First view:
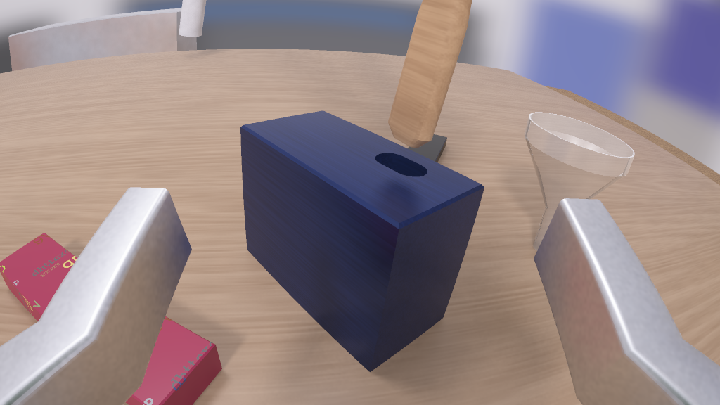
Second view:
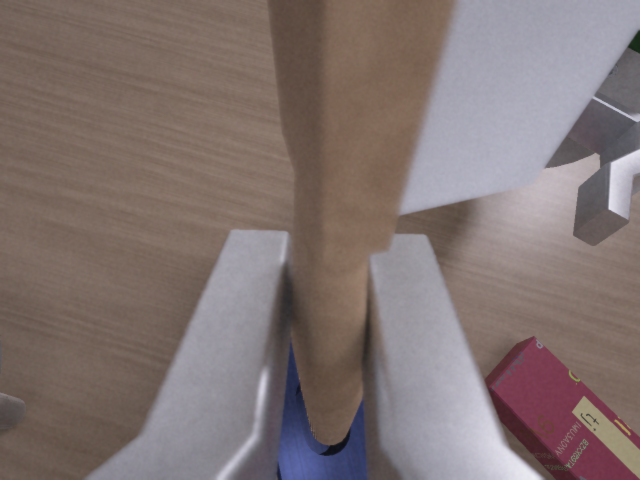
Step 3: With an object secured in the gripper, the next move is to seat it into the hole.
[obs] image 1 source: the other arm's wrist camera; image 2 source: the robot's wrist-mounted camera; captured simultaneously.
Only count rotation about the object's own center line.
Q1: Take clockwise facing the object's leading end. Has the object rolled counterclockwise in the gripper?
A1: no

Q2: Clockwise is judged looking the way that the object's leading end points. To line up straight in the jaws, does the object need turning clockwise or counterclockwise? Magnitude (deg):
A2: clockwise, 17°
